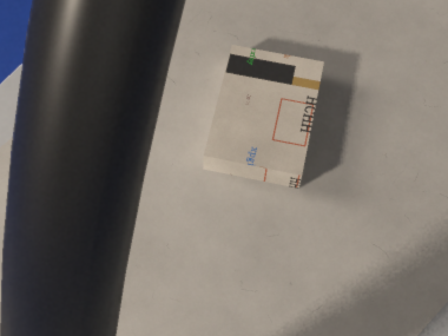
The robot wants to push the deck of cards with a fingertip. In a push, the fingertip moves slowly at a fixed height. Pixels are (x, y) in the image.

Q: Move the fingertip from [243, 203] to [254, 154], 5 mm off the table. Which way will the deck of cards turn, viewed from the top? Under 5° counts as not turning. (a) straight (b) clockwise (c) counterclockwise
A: a
